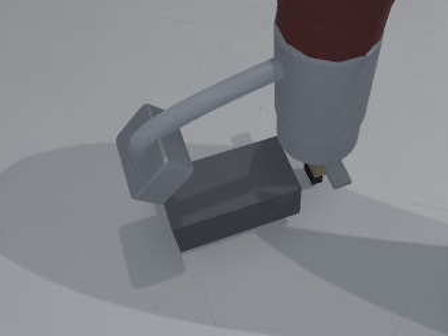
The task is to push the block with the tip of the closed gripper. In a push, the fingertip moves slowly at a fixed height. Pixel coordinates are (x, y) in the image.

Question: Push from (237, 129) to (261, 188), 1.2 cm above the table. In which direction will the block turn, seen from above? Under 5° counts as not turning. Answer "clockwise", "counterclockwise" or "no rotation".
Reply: clockwise
